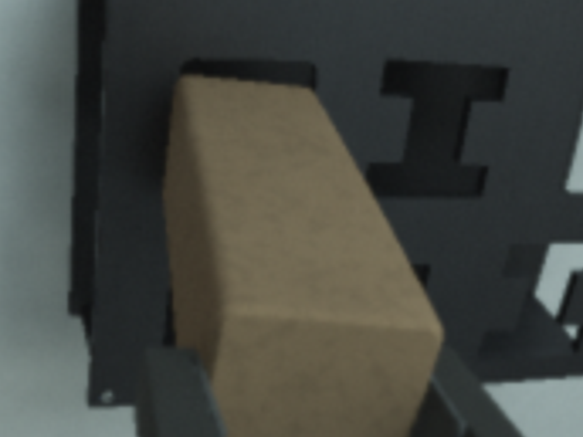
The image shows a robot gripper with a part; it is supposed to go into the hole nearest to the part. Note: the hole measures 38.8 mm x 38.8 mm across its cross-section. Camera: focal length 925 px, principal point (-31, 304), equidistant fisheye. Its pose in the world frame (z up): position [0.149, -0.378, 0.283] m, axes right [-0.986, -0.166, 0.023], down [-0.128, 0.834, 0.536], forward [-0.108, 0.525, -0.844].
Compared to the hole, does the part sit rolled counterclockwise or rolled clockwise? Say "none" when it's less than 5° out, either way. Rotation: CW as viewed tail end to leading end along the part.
none

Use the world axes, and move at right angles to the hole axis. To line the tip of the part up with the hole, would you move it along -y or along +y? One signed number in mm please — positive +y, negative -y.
-4.5

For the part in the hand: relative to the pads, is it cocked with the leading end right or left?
Right

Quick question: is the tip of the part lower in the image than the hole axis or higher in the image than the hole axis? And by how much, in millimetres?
4.2 mm lower

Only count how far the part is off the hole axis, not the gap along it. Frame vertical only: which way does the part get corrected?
Toward the top

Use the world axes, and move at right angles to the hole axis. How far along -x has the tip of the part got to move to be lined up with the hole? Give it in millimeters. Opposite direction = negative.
+1.5

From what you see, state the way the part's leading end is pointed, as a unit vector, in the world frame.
[-0.16, -0.02, -0.99]

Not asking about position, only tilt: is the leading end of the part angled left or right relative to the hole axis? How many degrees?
9.5° right

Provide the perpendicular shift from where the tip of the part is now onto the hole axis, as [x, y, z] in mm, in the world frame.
[-1.5, -4.5, 0.0]
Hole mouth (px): (244, 127)
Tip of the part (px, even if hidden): (237, 146)
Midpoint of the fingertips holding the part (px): (298, 381)
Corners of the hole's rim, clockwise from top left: (180, 58), (319, 61), (301, 192), (169, 193)
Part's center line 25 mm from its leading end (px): (249, 184)
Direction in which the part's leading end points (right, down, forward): [0.14, -0.53, 0.84]
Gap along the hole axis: 3.1 mm
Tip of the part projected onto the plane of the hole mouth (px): (234, 141)
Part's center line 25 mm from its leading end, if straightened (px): (265, 186)
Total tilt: 9.5°
